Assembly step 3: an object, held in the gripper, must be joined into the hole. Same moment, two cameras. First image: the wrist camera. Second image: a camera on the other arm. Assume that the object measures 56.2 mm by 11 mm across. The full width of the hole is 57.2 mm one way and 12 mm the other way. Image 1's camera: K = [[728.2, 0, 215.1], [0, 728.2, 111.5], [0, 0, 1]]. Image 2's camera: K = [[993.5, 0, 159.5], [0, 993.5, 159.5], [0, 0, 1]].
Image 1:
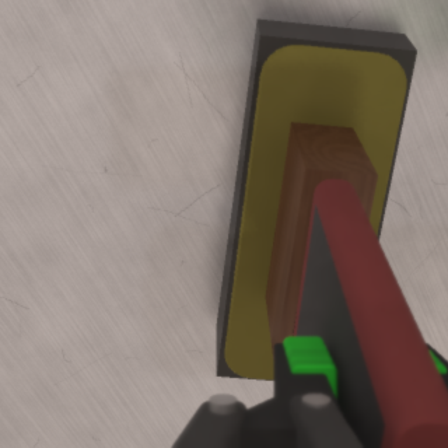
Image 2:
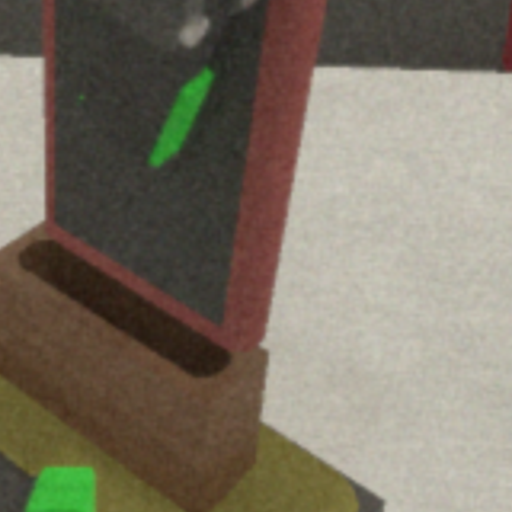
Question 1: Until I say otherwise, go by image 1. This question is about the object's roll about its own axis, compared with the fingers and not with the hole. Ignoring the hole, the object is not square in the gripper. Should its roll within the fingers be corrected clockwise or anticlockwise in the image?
Anticlockwise

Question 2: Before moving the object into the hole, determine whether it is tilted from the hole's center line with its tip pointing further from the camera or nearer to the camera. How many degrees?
2.3 degrees further

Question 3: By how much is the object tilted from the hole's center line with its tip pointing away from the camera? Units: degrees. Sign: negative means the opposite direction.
2.3

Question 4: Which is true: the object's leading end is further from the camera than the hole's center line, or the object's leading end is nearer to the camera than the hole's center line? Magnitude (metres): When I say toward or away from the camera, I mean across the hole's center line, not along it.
0.0066 m nearer

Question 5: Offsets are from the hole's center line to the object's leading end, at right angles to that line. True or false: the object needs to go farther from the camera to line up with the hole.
True
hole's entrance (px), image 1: [323, 275]
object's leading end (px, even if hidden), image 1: [322, 273]
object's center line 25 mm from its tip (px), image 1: [336, 326]
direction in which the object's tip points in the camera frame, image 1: [0.00, -0.30, 0.96]
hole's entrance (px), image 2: [119, 303]
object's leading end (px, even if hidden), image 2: [149, 278]
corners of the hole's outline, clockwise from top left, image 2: [8, 258], [46, 233], [242, 352], [206, 385]
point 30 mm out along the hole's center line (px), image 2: [120, 192]
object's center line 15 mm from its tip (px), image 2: [153, 223]
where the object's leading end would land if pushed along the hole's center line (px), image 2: [148, 309]
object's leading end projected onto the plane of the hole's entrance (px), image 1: [317, 256]

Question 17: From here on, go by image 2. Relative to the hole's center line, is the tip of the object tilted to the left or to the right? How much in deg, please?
2.1 degrees left
